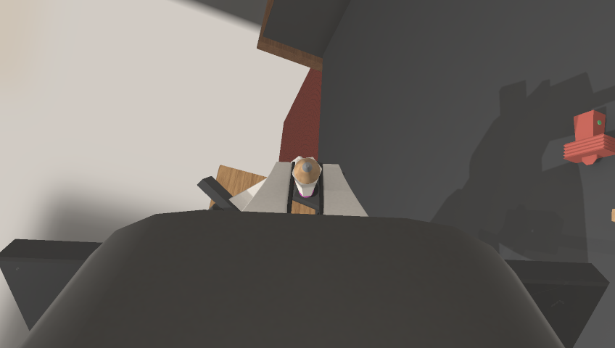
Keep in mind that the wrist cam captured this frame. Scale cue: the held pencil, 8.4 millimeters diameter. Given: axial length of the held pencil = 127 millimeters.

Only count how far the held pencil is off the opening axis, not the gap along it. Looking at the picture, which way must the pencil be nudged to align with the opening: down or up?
Up

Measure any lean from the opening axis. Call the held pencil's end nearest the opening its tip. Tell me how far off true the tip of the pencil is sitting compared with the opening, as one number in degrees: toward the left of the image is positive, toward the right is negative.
-5°

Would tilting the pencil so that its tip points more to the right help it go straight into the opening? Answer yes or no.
no

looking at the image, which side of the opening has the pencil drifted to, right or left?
left

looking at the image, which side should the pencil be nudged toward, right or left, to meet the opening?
right

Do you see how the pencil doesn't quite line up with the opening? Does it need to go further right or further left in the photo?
It needs to go further right.
